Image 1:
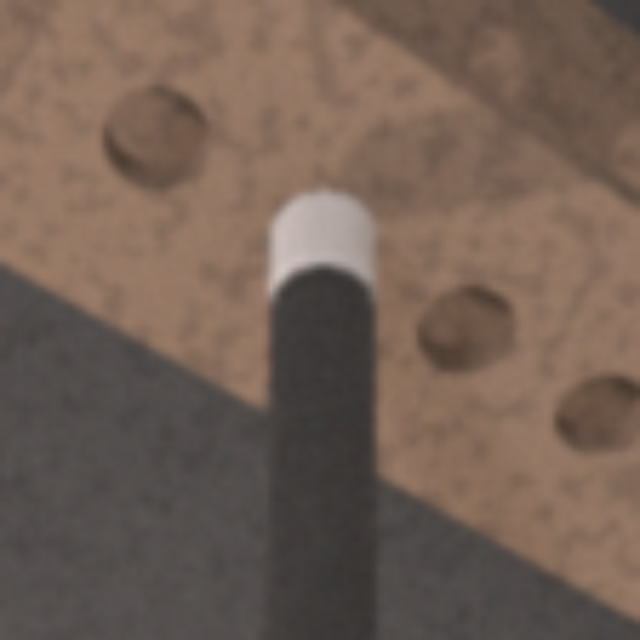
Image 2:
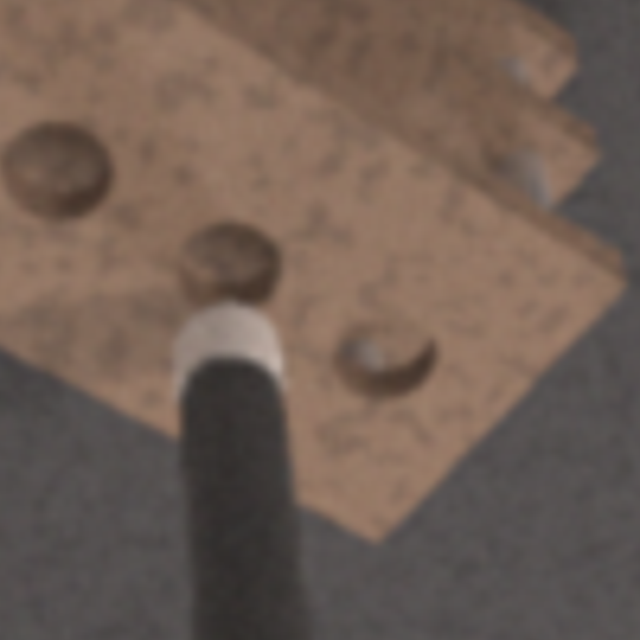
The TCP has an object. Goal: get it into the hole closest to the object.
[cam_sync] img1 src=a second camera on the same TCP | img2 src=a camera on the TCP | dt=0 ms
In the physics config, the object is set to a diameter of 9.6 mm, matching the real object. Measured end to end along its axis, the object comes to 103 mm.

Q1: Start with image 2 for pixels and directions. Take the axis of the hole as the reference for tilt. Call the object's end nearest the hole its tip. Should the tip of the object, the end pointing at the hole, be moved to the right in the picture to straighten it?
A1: Yes

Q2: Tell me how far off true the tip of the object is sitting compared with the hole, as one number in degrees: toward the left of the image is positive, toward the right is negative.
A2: 2°

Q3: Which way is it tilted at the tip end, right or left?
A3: left

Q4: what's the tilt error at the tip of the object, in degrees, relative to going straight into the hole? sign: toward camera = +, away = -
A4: -9°

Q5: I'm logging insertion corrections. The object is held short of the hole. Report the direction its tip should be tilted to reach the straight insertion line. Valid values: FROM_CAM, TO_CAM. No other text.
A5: TO_CAM

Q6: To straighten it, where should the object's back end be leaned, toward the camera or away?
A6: It should be leaned away from the camera.

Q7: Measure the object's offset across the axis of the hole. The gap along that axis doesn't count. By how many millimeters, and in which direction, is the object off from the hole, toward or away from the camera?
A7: 4.5 mm away from the camera
